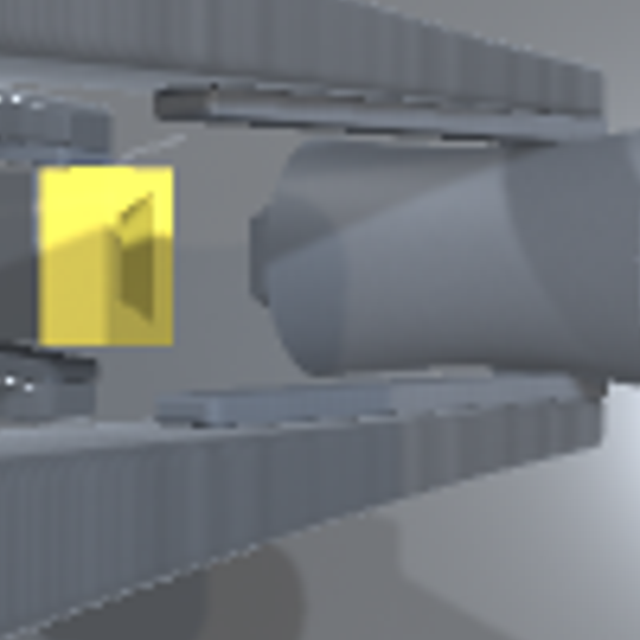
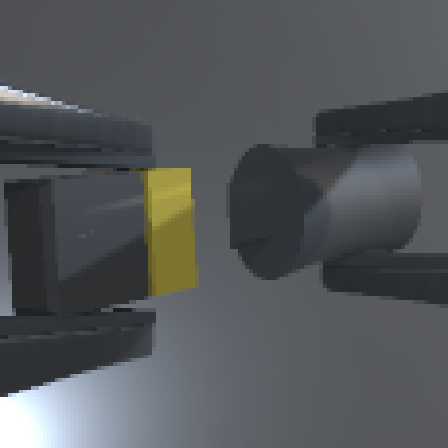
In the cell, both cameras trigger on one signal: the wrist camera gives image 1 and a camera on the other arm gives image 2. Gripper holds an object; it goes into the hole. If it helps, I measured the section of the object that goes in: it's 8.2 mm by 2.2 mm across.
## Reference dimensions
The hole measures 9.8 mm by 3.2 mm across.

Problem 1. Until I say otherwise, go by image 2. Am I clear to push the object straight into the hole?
Yes. It's lined up and straight, so slide it straight in.

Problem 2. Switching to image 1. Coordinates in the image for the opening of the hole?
[138, 256]

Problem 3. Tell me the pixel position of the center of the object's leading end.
[258, 257]

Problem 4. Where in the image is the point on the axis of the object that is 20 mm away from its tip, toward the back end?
[462, 257]

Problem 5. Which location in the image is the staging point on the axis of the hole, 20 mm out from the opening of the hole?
[322, 257]

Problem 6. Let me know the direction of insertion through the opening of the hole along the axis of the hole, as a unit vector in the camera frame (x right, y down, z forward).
[-0.80, -0.02, 0.60]

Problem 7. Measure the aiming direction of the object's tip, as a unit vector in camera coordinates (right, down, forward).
[-0.80, -0.02, 0.60]

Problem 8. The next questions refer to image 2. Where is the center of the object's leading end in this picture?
[235, 217]

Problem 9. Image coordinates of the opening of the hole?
[170, 227]

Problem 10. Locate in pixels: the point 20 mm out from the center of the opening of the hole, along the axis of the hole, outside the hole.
[265, 212]

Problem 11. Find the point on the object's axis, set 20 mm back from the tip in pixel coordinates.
[319, 204]

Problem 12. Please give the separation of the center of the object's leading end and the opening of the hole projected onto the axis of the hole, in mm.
13.4 mm

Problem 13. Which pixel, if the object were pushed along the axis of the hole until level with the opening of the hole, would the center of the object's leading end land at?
[170, 227]

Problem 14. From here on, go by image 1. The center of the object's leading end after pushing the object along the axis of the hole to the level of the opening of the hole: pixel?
[138, 256]
